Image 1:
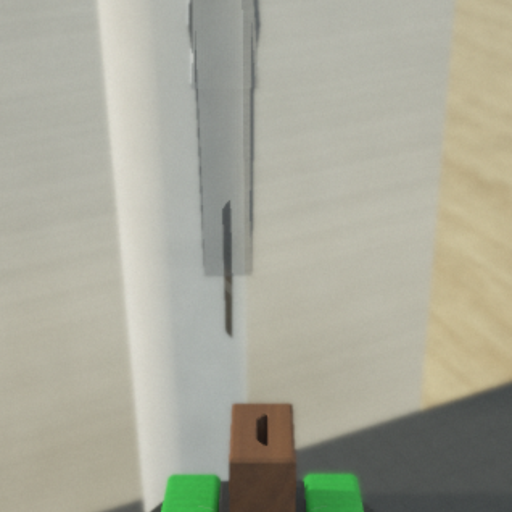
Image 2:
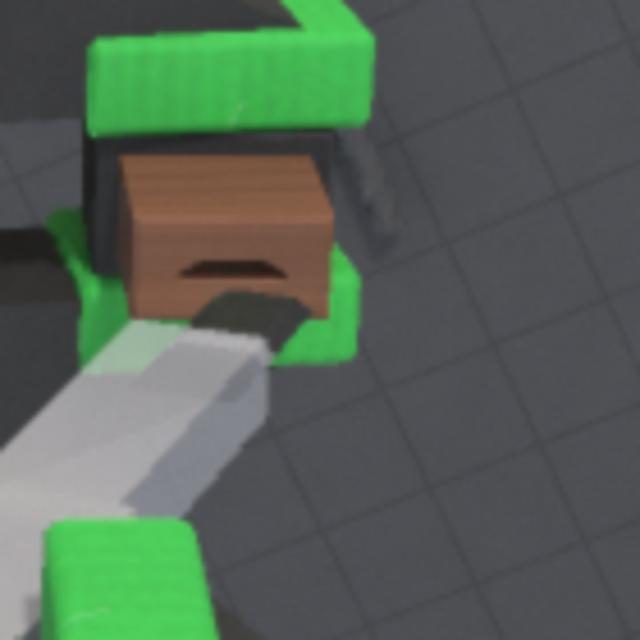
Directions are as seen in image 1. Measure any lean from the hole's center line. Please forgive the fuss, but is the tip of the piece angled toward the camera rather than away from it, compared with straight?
No
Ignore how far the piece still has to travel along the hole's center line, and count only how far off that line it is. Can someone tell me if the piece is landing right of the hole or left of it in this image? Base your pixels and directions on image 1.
It's landing left of it.
